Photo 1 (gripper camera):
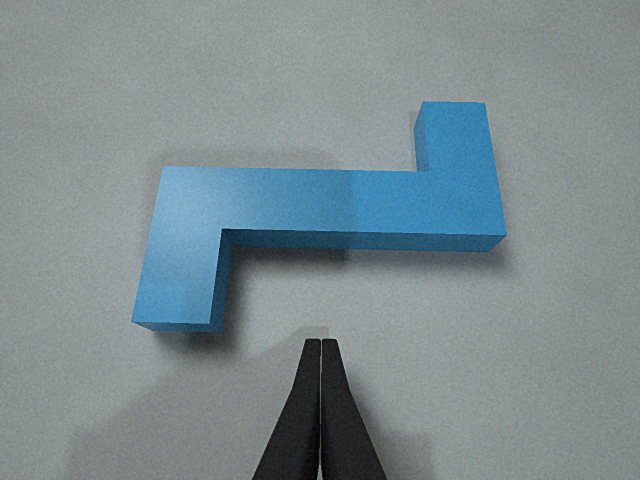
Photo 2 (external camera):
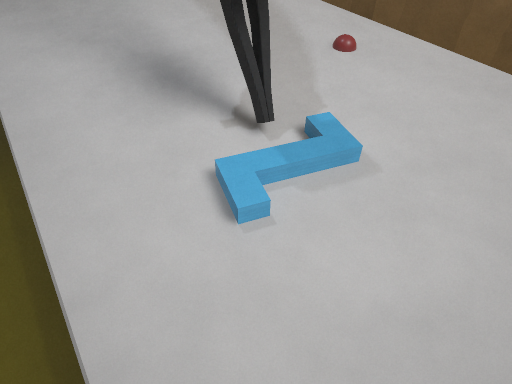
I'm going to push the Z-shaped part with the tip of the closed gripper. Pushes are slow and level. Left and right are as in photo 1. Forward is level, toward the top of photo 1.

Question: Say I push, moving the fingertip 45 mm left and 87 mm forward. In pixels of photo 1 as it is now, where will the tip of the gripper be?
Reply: [204, 135]

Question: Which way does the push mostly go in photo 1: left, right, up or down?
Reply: up

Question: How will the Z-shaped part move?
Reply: It slides, and turns clockwise by about 35° (seen from above).

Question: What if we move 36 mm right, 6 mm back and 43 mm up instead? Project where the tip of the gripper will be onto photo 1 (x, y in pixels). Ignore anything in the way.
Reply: [506, 385]

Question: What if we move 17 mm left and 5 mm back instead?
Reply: [263, 388]

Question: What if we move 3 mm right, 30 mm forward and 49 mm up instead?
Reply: [335, 208]
